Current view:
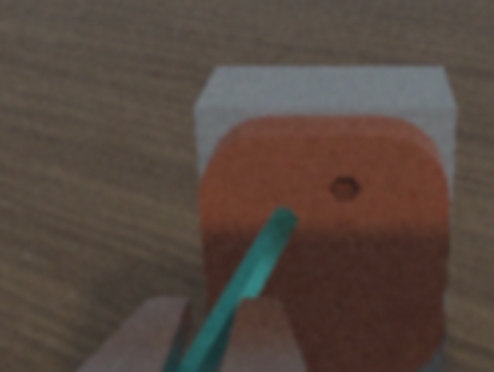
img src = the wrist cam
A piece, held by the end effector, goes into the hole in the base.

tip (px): (285, 216)
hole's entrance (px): (344, 190)
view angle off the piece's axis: 43°
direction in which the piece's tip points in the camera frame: [0.28, -0.56, 0.78]
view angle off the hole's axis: 24°
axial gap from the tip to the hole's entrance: 3 mm
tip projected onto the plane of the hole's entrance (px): (287, 207)
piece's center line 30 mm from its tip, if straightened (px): (267, 316)
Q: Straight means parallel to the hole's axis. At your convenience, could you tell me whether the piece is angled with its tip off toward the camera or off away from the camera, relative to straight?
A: Toward
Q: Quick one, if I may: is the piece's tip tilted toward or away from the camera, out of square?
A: Toward
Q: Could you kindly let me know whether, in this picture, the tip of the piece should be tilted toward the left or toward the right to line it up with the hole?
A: The tip should be tilted toward the left.
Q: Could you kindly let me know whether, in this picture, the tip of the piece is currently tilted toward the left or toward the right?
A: The tip is tilted toward the right.
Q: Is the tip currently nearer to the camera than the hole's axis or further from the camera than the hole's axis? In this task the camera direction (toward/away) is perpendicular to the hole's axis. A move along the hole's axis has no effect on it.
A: further
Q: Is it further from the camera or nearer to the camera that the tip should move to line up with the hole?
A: nearer
